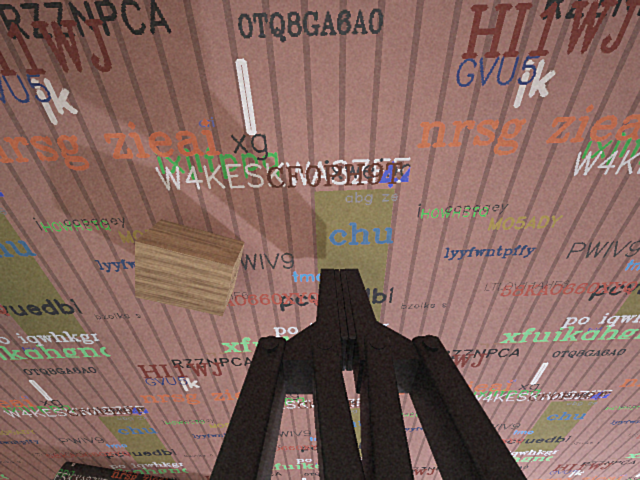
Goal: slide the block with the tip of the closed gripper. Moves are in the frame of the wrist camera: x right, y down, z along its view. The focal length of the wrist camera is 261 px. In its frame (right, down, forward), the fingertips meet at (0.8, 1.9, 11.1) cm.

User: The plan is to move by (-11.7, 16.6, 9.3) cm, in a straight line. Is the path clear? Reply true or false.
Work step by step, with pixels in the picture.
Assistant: Path of the gripper's tip: (338, 284) to (179, 475)
Height above the table: 0.9 cm to 0.9 cm
Nothing is in the way.
Answer: true

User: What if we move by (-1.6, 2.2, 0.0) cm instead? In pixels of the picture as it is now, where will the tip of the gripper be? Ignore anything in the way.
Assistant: (299, 335)
